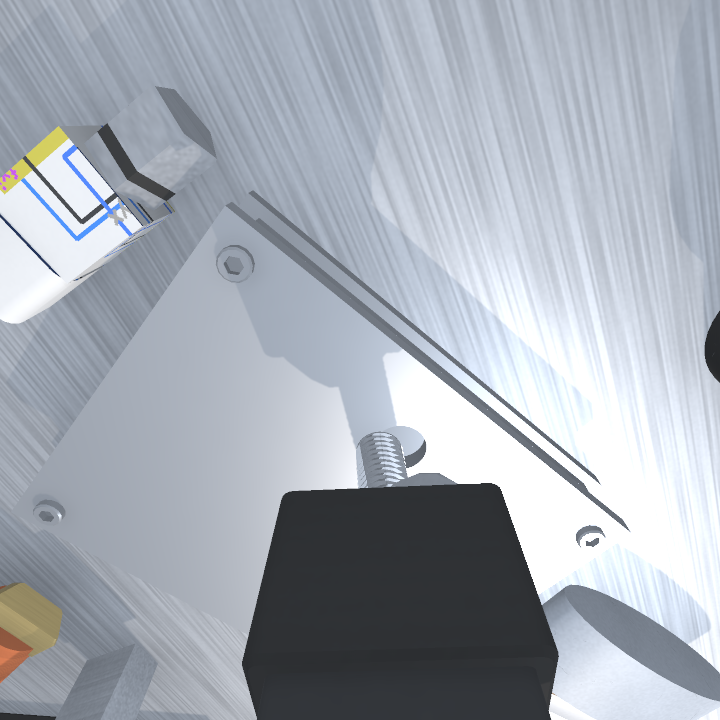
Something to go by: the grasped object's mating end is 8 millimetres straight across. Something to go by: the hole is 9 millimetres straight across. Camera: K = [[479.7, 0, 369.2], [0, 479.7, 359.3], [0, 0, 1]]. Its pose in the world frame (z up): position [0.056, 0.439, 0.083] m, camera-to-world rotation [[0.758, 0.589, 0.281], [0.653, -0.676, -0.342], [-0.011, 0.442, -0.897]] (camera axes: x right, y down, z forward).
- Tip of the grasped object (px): (378, 450)
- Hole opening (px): (400, 448)
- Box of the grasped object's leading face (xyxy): [356, 431, 401, 468]
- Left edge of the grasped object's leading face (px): (356, 451)
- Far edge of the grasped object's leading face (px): (379, 468)
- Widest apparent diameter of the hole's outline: 53 px
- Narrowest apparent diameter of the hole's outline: 43 px
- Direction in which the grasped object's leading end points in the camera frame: [-0.06, -0.42, 0.90]
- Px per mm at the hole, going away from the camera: 4.8
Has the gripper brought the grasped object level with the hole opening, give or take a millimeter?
Yes
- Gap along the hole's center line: 0 mm
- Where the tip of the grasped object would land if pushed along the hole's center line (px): (378, 448)
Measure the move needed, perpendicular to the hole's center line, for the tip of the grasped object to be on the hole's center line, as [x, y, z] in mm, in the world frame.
[2.6, 2.5, 0.0]
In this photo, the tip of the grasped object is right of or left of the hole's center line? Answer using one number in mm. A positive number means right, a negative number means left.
-4
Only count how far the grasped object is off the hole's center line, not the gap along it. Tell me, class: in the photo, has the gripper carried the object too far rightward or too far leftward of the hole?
It has carried it too far leftward.
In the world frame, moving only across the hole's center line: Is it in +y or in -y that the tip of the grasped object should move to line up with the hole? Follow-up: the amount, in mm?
2 mm +y
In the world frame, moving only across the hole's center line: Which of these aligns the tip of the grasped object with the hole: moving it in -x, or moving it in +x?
+x
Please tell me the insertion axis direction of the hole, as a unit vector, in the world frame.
[0.00, 0.00, -1.00]
